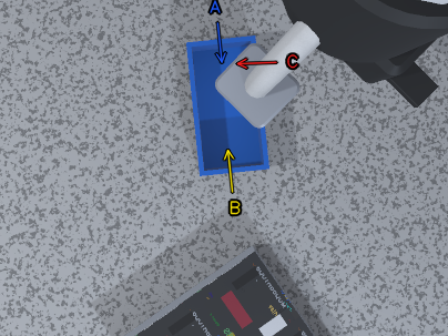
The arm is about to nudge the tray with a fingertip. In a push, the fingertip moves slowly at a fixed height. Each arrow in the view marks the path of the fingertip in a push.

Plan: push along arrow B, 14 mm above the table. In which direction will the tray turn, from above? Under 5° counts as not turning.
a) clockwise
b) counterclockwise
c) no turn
c
